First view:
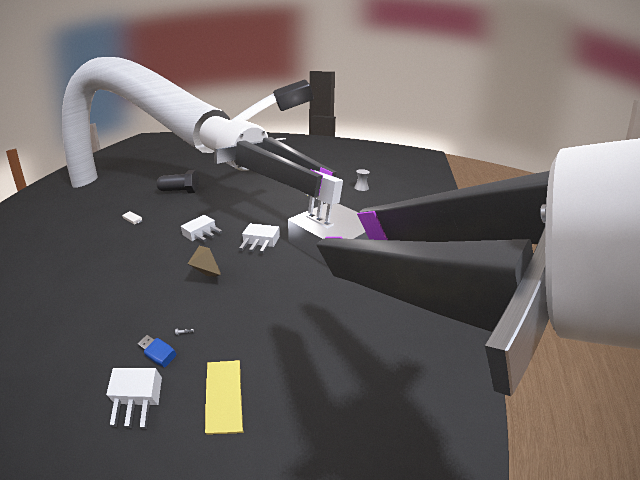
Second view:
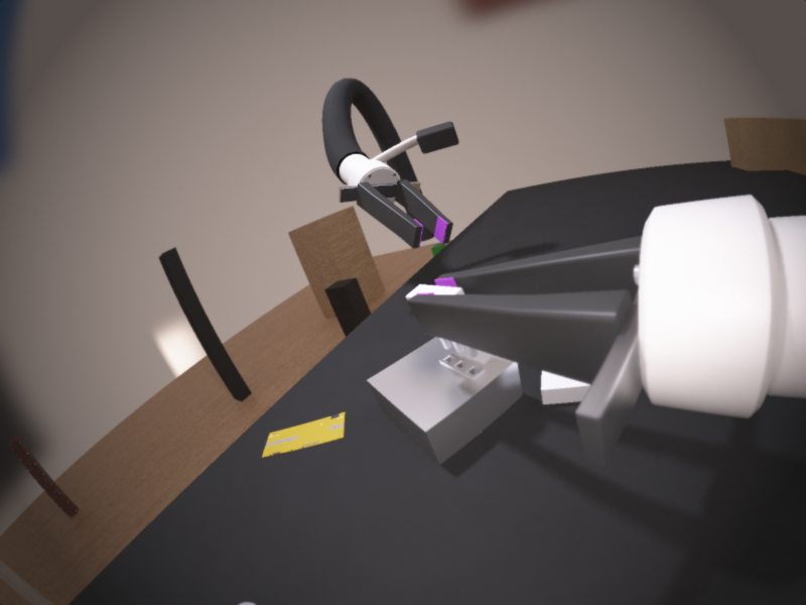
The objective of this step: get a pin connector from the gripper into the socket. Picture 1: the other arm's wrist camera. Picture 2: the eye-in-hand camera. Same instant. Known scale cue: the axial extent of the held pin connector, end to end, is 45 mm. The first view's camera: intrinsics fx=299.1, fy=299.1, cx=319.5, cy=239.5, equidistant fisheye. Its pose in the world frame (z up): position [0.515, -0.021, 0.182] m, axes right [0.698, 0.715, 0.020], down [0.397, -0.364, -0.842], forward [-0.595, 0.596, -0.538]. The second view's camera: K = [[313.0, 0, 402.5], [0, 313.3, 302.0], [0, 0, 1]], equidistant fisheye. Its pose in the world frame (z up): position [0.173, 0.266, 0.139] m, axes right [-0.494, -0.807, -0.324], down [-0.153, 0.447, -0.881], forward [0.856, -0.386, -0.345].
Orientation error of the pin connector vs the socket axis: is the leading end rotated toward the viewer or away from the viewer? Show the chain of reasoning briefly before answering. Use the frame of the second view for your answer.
Leading end at (460, 351)
30 mm back along its center line: (442, 313)
If it were straight, that would be at (448, 309)
The difference has a component of 1.5 px toward the viewer
At about 0.7 px/mm, that's 1.5 / 0.7 = 2.1 mm
Its top leans asin(2.1 / 30) = 4° that way, so its leading end points away from the viewer
Final answer: away
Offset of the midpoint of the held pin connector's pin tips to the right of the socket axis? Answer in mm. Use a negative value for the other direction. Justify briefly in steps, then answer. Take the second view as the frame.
Leading end at (460, 351), socket at (460, 364)
Gap along the axis ≈ 5.7 mm
Pushed straight in, it lands at (462, 358)
Its miss has a component of 3.6 px to the right
Scale that way ≈ 1.58 px/mm
Offset = 3.6 / 1.58 = 2.3 mm
Final answer: 2.3
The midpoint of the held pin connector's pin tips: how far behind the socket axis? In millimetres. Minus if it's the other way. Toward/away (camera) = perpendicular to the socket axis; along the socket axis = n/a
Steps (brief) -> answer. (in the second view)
The second view: leading end at (460, 351), socket at (460, 364)
The first view: leading end at (318, 217), socket at (319, 219)
Let g be the gap along the axis, d the offset away from the second view's camera, and s the offset to the right in the second view
s ≈ 2.3 mm
In the second view it looks 7.9 mm out along the axis: 0.83 g + 0.56 d = 7.9
In the first view it looks 2.2 mm out along the axis: 0.88 g - 0.47 d - 0.11 s = 2.2
Solving: g = 5.8 mm, d = 5.6 mm
Final answer: 5.6
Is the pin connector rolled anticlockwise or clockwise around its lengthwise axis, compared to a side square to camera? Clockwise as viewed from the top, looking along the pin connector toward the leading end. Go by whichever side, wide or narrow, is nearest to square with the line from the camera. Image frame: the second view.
anticlockwise
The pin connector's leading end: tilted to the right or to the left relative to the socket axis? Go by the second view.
right
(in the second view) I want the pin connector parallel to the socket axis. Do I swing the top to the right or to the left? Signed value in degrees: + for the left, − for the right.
-8
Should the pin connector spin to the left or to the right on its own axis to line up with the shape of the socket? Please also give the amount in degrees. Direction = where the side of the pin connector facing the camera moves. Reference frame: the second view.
left, 5°
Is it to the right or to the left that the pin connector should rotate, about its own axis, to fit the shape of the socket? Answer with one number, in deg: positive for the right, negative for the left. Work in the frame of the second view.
-5
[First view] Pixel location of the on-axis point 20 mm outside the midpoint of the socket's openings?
(319, 202)
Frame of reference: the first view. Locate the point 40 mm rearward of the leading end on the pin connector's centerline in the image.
(323, 180)
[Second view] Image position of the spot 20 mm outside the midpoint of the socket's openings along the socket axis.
(452, 337)
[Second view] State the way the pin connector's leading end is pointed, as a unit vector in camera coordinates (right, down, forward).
[0.45, 0.80, 0.39]
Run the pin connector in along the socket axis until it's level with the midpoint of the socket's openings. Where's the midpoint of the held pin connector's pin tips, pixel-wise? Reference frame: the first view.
(318, 221)
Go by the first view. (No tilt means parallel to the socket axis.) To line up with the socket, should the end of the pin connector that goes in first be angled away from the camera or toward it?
away
